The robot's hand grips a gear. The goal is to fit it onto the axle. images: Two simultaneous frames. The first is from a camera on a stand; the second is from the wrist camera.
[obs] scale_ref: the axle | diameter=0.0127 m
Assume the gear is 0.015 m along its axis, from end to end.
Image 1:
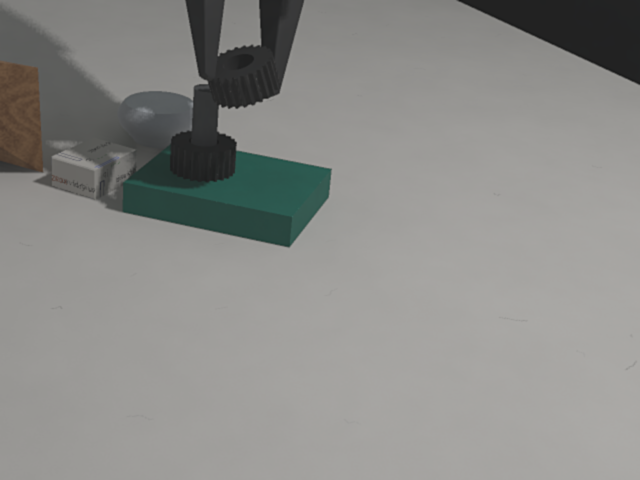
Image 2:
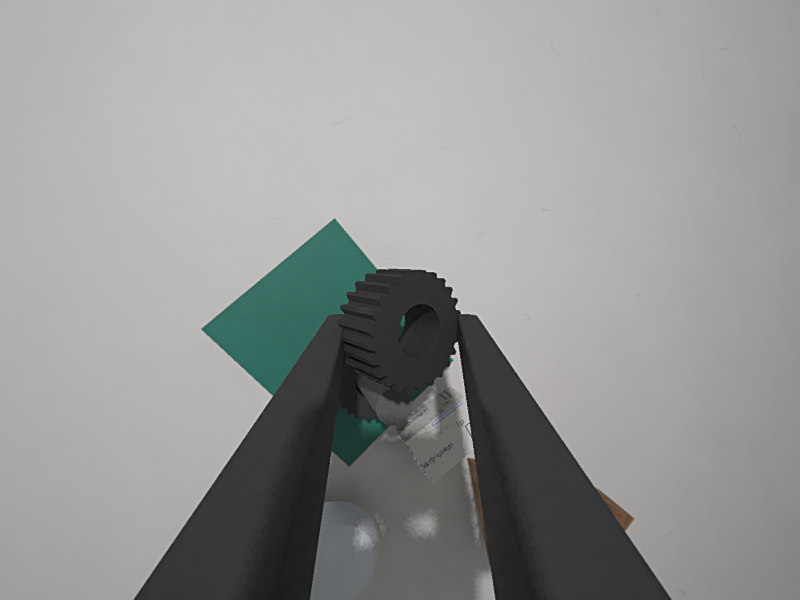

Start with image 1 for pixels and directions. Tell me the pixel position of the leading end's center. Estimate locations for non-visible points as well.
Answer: (246, 90)
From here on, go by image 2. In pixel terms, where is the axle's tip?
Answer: (394, 406)
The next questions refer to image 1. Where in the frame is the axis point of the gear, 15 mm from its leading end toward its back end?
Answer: (238, 62)
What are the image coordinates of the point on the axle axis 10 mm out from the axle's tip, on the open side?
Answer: (207, 68)
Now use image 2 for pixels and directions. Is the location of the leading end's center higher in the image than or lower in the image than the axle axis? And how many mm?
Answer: higher, 29.0 mm
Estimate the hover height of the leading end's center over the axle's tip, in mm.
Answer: 7.6 mm
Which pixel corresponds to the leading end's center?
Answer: (385, 323)
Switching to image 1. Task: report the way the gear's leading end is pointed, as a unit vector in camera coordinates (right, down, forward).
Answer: [0.22, 0.79, 0.57]
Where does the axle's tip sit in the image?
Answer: (206, 88)
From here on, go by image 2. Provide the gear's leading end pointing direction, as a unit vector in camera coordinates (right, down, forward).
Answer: [-0.64, -0.08, 0.77]
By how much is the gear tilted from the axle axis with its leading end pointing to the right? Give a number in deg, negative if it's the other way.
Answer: -21
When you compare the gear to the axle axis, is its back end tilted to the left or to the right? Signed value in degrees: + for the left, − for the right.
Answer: -21
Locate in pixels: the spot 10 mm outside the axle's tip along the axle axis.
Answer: (404, 418)
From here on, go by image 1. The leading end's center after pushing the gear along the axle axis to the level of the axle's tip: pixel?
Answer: (245, 105)
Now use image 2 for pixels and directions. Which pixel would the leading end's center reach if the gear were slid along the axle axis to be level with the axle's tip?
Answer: (378, 319)
